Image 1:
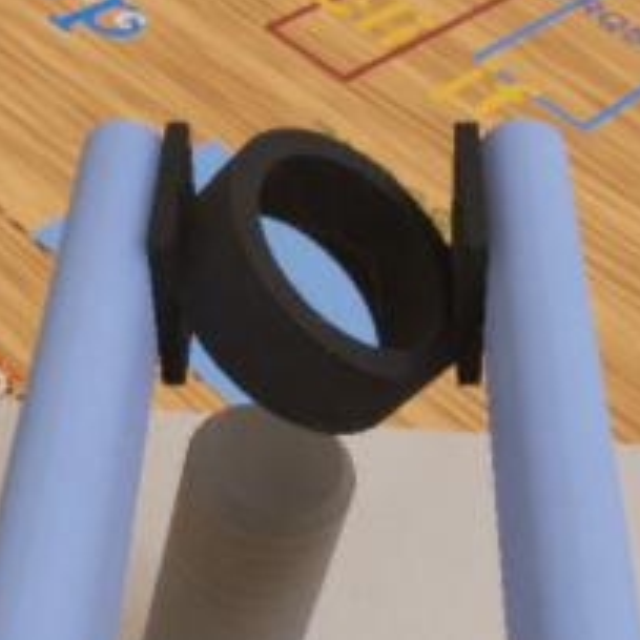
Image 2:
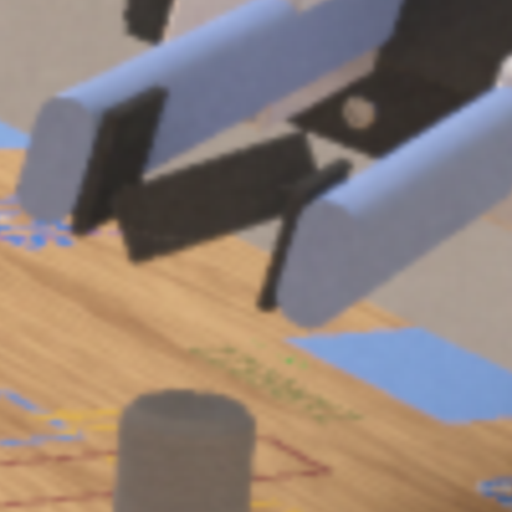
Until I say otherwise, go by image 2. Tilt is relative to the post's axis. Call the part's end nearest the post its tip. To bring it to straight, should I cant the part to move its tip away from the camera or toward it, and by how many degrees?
Tip away from the camera, 12°
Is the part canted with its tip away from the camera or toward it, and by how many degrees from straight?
Tip toward the camera, 12°
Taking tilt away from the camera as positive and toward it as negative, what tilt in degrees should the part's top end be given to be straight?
-12°
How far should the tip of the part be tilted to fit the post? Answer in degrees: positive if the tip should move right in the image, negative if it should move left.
-23°
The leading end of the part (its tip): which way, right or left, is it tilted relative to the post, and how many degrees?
Right, 23°
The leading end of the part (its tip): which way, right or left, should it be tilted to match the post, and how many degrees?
Left, 23°
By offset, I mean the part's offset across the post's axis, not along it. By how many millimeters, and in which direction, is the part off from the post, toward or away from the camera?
1 mm away from the camera
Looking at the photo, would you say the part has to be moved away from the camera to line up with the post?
No
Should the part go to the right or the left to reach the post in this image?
The left
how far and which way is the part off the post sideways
4 mm right
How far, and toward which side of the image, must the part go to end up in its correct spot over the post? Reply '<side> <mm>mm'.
left 4mm
